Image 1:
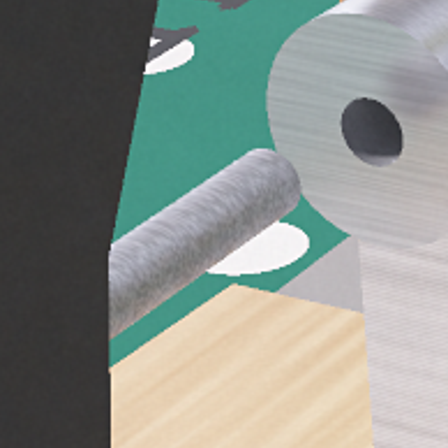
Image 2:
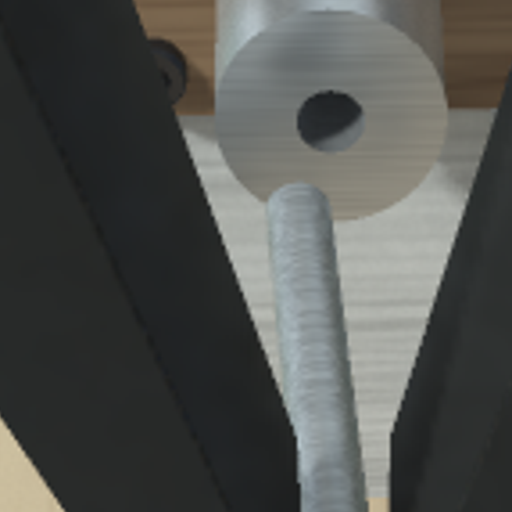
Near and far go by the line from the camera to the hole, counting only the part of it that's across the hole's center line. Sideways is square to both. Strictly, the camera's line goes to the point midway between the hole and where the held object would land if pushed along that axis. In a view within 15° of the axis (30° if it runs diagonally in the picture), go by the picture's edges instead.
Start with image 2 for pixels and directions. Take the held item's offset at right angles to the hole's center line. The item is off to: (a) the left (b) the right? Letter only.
a
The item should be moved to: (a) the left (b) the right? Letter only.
b
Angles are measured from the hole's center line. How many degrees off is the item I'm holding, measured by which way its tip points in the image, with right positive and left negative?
-4.2°
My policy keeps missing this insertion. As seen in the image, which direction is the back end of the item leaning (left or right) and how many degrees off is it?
Right, 4.2 degrees
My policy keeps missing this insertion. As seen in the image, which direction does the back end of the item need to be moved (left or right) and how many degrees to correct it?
Left, 4.2 degrees
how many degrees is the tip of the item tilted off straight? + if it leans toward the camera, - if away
-1.7°
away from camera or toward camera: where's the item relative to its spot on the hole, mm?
away from camera, 1 mm
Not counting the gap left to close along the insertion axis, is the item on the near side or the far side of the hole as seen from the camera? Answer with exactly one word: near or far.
far
